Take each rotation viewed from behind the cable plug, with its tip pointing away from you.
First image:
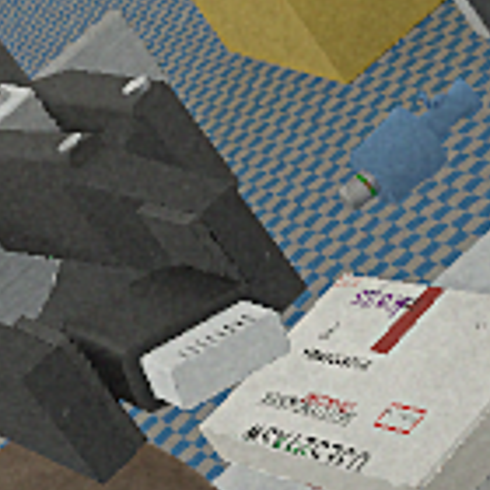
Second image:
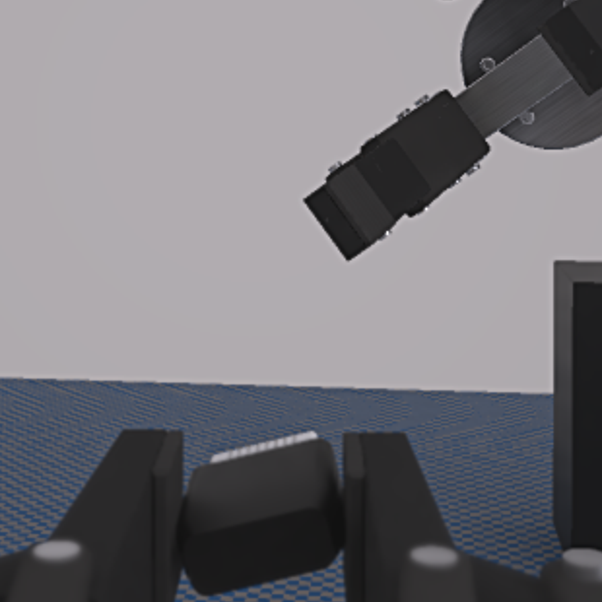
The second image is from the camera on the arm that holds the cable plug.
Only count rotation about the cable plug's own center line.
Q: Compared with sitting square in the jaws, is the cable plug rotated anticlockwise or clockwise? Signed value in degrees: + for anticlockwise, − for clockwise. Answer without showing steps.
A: 14
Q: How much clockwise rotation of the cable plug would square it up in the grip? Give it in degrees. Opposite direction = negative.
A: 14
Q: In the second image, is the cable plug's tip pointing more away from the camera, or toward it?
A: away
